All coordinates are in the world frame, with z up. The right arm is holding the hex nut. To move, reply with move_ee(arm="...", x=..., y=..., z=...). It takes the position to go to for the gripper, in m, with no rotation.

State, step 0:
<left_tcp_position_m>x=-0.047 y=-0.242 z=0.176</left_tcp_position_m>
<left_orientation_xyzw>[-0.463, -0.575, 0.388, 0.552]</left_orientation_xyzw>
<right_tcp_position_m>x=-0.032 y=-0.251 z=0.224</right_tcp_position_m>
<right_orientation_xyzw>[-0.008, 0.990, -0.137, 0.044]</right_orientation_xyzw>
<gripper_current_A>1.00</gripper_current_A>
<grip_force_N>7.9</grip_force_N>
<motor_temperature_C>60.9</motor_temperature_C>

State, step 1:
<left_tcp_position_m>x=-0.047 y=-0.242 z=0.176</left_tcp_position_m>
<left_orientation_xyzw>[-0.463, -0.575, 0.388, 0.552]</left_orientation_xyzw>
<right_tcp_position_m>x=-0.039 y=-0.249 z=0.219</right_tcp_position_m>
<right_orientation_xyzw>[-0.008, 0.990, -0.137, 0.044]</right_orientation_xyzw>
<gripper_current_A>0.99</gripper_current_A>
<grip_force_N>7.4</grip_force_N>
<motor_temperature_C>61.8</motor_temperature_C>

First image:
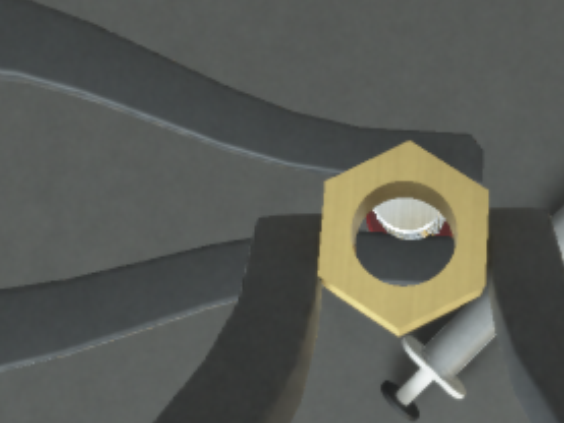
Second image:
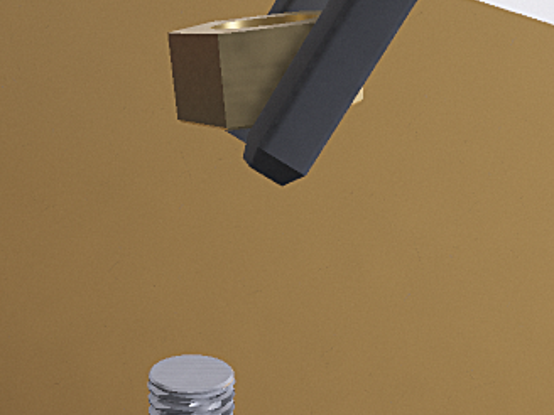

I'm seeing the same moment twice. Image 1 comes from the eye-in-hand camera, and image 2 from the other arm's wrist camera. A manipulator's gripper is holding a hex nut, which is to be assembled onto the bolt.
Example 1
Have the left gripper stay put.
move_ee(arm="left", x=-0.047, y=-0.242, z=0.176)

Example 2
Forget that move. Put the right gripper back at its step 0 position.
move_ee(arm="right", x=-0.032, y=-0.251, z=0.224)
